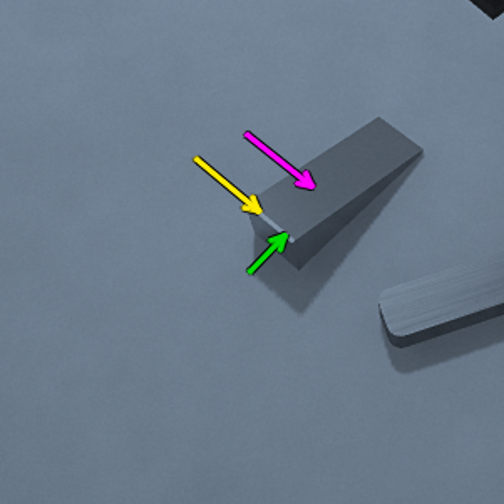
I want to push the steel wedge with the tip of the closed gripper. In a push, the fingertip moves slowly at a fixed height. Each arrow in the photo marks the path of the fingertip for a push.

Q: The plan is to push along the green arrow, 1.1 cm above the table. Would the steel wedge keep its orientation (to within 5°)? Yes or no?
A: Yes
